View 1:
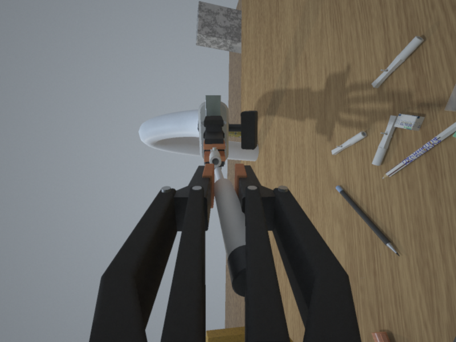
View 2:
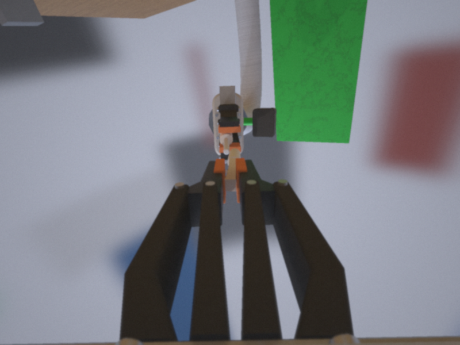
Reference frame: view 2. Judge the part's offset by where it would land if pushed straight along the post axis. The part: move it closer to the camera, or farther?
Closer
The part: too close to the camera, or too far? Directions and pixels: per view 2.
Too far
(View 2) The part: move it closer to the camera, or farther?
Closer
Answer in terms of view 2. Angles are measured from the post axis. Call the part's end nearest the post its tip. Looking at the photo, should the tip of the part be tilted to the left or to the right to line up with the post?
To the left.
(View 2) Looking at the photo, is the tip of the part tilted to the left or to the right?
To the right.
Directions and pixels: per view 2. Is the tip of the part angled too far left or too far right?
Too far right
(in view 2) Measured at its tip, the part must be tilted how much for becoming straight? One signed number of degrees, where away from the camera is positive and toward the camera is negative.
-4°
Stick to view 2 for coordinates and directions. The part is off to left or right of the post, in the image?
Right
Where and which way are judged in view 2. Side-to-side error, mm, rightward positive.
7 mm
